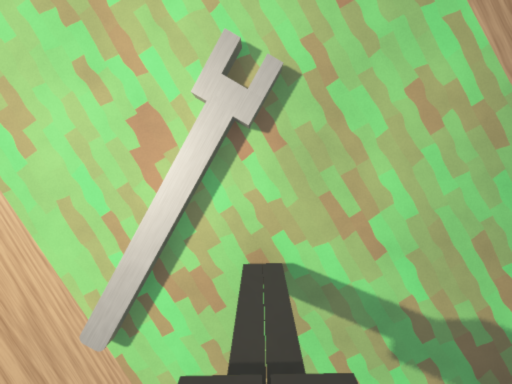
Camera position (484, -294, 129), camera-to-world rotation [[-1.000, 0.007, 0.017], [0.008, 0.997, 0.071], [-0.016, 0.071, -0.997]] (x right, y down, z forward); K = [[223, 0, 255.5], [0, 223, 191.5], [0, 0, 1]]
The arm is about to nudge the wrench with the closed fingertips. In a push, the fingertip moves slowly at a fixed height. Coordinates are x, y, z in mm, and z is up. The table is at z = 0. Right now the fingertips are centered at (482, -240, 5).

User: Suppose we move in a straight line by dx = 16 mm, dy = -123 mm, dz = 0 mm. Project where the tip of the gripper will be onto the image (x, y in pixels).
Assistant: (231, 47)

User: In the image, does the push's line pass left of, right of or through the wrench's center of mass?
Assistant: Right of it

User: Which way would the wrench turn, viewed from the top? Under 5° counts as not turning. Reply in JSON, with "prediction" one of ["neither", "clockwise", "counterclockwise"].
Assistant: {"prediction": "counterclockwise"}

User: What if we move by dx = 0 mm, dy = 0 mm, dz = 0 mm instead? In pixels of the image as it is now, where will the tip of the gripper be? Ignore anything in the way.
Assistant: (262, 271)

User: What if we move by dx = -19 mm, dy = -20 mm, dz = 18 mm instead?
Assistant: (301, 247)

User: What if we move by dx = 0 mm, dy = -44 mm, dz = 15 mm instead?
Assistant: (262, 197)
